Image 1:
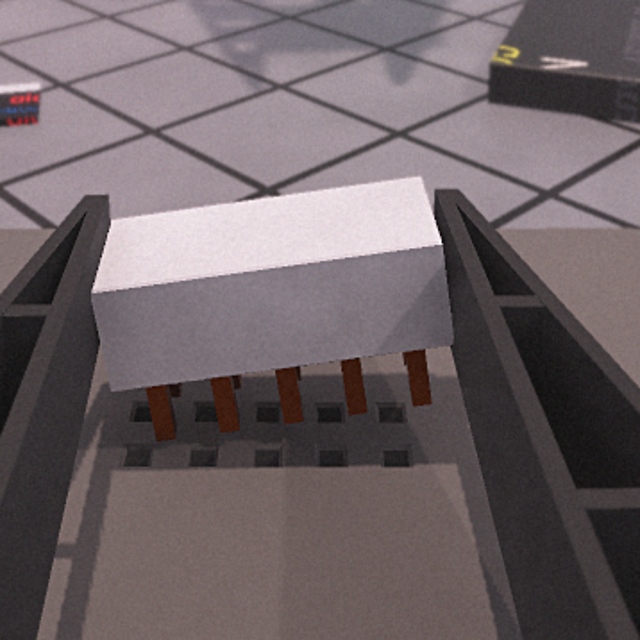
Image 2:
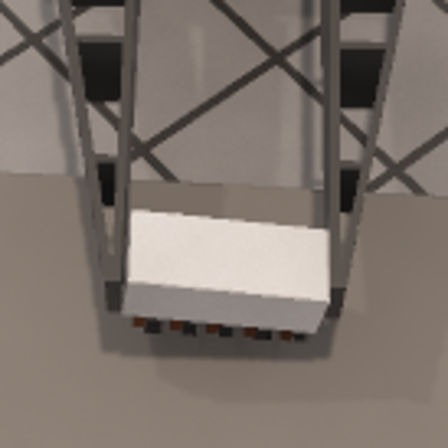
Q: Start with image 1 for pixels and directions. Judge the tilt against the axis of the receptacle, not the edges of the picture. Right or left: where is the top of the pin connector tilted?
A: left
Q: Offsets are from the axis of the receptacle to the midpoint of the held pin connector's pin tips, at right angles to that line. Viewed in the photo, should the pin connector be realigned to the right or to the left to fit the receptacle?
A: Left
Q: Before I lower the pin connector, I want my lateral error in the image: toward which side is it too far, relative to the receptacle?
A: The right.
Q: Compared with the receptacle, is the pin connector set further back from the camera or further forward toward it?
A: Further back
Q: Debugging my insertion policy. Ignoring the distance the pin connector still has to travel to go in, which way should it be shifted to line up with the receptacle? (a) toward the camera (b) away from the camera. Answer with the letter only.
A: a
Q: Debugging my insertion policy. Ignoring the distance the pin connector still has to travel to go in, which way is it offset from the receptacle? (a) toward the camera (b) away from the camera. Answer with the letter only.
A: b
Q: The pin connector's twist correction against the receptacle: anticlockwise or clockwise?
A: The twist correction is clockwise.
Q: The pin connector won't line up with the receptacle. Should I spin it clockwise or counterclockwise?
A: Spin it 2° clockwise.
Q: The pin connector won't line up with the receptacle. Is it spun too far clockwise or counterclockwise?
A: It's spun 2° too far counterclockwise.
